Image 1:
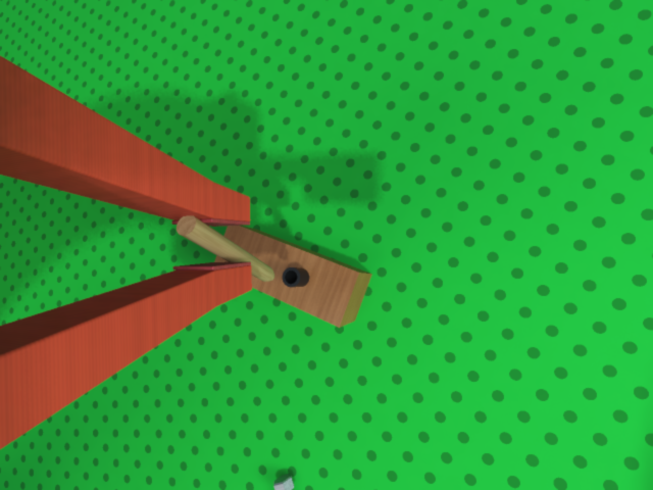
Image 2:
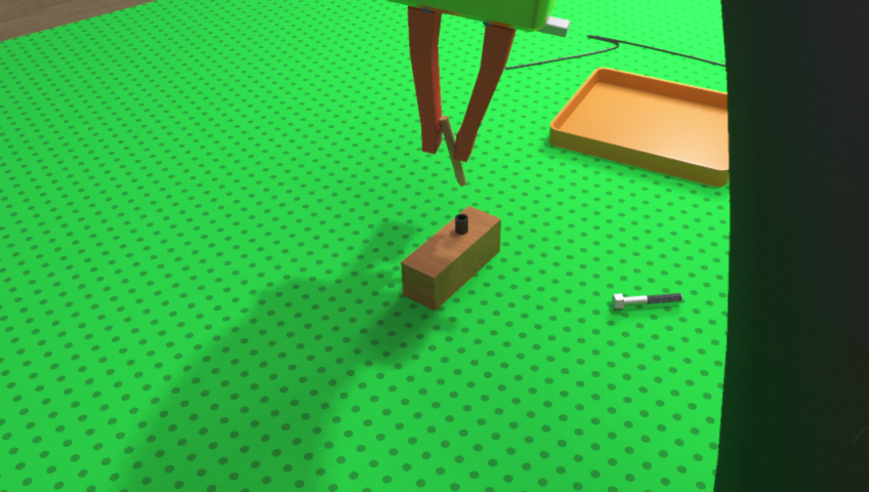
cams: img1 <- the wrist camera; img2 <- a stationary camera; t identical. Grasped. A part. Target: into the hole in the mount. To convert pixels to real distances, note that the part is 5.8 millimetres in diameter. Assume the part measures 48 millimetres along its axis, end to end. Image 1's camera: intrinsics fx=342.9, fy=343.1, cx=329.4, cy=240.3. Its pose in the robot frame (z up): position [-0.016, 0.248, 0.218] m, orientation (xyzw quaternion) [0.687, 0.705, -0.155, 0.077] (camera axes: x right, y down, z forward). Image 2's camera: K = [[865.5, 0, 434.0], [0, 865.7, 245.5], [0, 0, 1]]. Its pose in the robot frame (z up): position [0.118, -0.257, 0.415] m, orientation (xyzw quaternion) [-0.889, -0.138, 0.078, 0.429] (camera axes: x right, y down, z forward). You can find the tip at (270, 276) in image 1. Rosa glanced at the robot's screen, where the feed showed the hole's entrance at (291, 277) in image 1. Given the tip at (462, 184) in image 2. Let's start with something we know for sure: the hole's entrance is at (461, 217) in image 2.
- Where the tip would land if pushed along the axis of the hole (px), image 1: (296, 277)
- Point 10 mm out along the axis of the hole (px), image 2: (461, 205)
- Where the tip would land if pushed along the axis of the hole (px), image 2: (462, 215)
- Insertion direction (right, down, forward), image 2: [0.02, 0.78, 0.62]
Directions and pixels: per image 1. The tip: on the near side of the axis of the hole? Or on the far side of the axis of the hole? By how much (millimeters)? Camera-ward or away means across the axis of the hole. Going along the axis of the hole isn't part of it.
Near side, 2.7 mm
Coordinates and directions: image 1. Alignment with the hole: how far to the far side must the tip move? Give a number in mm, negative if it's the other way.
2.7
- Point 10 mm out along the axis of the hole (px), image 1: (280, 276)
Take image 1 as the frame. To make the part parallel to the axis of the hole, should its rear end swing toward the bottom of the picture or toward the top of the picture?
Down
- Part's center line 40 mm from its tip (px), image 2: (447, 130)
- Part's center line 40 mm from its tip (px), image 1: (206, 237)
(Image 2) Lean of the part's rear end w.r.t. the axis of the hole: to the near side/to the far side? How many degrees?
Far side, 5.0°
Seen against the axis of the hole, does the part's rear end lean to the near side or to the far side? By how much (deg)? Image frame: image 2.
Far side, 5.0°
